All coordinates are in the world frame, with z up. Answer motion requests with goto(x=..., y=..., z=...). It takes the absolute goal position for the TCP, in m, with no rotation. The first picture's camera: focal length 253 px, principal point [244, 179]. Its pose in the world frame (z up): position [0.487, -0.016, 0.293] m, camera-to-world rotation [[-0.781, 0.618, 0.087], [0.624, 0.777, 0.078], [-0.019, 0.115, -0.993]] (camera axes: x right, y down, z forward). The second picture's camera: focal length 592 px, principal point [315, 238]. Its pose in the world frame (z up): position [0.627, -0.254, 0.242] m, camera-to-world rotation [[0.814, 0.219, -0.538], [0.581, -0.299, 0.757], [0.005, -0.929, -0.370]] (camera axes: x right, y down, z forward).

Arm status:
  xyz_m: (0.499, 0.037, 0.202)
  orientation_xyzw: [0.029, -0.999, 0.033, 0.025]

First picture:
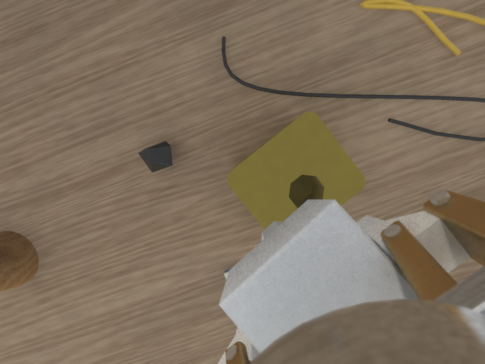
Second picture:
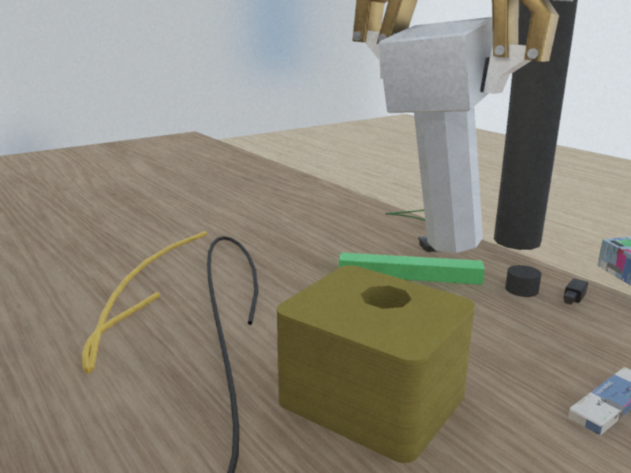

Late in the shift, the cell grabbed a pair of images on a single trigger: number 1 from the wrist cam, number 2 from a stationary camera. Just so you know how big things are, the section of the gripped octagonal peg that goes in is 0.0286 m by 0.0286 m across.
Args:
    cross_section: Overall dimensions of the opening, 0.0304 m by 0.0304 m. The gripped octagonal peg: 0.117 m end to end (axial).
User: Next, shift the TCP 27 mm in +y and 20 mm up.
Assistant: goto(x=0.499, y=0.064, z=0.222)
